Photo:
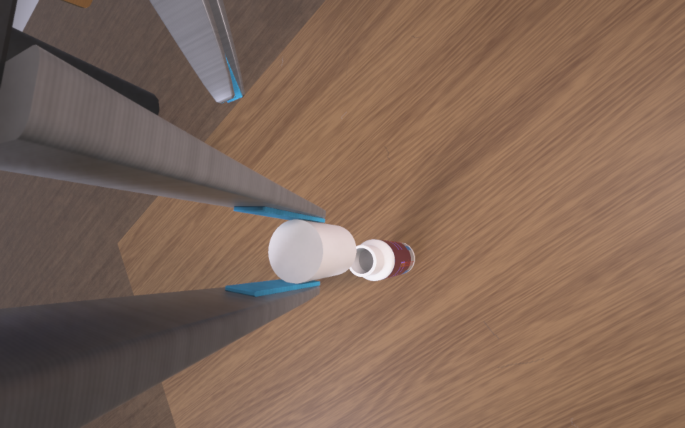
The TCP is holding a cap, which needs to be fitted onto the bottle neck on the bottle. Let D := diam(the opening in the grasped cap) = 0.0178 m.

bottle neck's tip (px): [361, 260]
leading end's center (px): [333, 249]
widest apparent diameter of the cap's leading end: 50 px
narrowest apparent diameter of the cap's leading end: 45 px
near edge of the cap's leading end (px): [356, 249]
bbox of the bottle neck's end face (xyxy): [347, 245, 376, 276]
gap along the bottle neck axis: 0.034 m
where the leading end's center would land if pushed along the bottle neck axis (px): [362, 250]
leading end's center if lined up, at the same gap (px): [331, 262]
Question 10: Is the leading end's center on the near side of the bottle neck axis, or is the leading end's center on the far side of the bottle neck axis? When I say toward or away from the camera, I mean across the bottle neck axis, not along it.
near side
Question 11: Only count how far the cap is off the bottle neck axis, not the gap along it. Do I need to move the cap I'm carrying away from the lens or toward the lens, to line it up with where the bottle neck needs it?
I need to move it away from the lens.
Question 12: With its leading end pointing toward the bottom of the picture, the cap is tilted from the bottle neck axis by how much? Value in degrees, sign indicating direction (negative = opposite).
-1
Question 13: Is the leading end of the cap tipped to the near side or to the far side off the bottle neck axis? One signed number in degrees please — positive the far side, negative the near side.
3
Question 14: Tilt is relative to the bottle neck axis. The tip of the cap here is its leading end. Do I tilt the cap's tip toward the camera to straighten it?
Yes.
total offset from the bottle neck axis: 0.006 m
